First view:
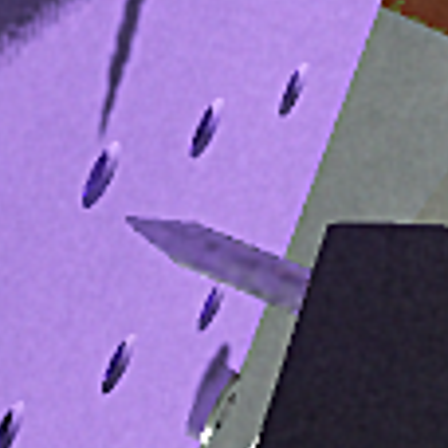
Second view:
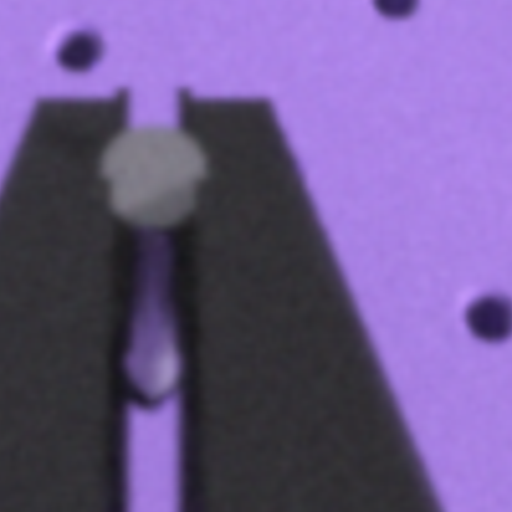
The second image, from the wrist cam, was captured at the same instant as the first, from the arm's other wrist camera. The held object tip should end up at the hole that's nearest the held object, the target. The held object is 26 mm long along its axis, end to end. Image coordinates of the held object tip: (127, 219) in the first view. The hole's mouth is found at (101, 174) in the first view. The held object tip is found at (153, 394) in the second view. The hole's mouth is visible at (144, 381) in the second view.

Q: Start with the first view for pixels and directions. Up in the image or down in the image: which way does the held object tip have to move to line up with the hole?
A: up

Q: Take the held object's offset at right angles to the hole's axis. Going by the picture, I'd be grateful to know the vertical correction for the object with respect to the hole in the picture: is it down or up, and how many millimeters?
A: Up, 1.3 mm

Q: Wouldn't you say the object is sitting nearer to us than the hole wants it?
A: Yes

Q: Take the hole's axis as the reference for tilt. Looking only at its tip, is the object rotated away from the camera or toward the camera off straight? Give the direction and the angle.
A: Away from the camera, 3°

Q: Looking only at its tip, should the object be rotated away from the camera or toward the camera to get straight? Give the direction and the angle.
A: Toward the camera, 3°

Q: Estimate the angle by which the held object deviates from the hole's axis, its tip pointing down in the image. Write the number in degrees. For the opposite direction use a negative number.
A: 3

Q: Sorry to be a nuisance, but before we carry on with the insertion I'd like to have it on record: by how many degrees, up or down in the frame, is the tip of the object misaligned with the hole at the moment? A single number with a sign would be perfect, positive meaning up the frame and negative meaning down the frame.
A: -3°
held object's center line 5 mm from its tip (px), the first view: (225, 259)
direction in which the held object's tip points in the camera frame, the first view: [-0.90, -0.30, 0.30]
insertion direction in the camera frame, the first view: [-0.89, -0.37, 0.26]
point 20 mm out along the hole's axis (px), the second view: (179, 228)
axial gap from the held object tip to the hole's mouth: 2.2 mm
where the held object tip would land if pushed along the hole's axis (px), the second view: (150, 409)
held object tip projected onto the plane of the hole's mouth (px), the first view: (85, 198)
